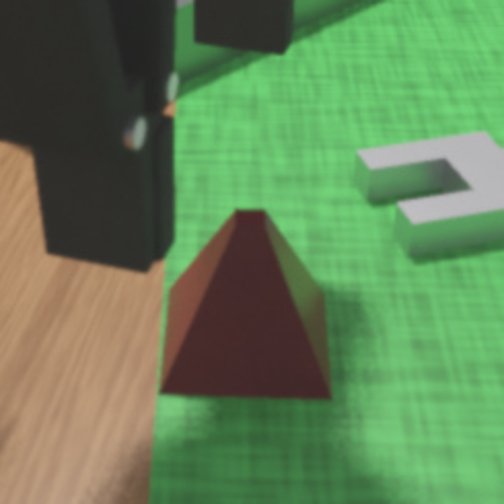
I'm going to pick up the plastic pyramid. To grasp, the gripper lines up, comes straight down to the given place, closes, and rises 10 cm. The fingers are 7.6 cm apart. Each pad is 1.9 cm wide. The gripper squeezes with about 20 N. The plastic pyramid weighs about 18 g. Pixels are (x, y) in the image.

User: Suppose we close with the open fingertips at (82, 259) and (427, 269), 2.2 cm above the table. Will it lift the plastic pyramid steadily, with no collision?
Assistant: Yes.
